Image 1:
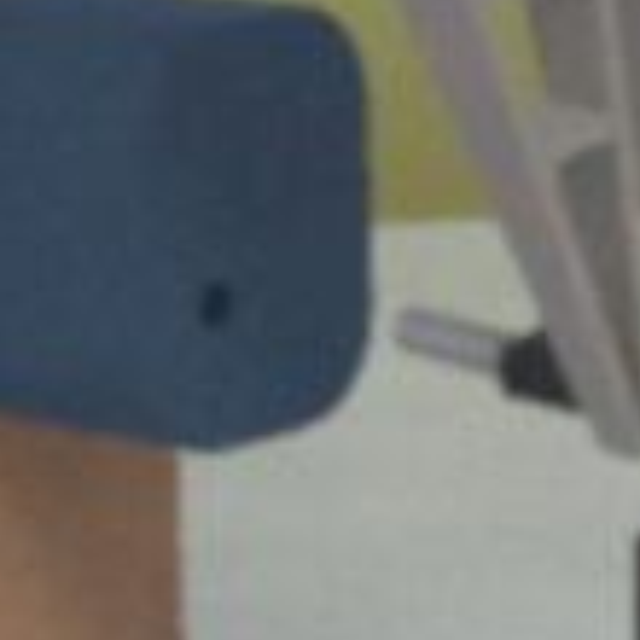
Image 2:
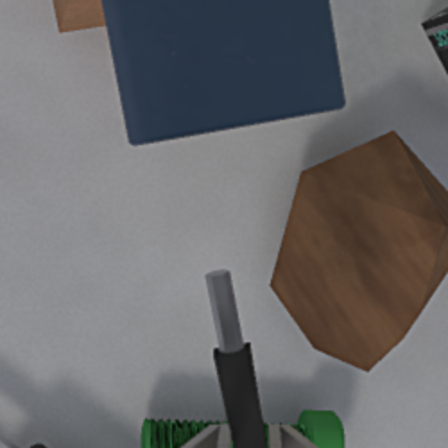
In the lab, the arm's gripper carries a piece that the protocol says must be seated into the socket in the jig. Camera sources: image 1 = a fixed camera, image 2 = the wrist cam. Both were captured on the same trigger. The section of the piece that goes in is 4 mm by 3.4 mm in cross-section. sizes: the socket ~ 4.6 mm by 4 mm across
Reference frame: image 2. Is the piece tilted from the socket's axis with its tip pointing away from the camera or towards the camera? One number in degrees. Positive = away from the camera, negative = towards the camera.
-5
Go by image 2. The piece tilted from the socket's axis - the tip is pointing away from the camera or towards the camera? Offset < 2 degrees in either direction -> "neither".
Towards
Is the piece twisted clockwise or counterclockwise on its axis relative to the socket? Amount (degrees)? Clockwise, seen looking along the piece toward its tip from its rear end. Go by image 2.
Hard to tell from this view: probably between 6 degrees counterclockwise and 37 degrees counterclockwise. A closer look or another angle would help.
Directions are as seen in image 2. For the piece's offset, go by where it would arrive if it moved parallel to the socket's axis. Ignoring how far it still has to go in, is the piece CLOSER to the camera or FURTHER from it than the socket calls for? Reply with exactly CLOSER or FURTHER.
CLOSER
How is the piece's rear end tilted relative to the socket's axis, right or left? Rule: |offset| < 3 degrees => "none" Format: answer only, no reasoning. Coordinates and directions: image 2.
none
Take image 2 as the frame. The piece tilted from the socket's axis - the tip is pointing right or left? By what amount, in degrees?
0 degrees
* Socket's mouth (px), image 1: (216, 308)
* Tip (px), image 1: (405, 327)
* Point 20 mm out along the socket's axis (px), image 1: (389, 337)
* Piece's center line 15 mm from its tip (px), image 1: (543, 365)
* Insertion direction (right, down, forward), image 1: [-0.72, -0.18, 0.67]
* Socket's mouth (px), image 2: (188, 136)
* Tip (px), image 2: (217, 272)
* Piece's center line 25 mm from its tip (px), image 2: (245, 421)
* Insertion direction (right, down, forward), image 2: [-0.17, -0.97, -0.16]
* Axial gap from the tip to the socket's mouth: 21.4 mm
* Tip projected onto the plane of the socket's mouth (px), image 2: (192, 135)
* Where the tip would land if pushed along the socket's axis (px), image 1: (220, 296)
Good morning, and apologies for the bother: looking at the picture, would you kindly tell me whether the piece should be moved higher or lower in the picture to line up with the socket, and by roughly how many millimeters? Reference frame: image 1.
Lower, by 1.1 mm
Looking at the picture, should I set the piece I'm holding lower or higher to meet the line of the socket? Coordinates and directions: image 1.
lower
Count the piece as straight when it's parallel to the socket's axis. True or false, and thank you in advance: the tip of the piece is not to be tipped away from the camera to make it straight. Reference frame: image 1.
False
